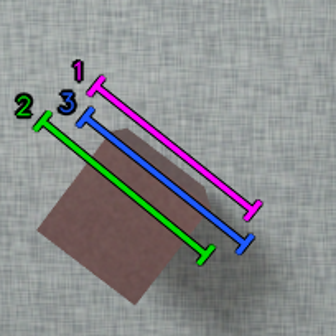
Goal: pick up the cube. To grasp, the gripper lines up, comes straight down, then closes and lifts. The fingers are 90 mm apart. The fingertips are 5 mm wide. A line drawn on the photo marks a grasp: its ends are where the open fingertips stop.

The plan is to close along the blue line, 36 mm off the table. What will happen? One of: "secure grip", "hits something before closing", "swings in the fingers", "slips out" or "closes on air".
secure grip
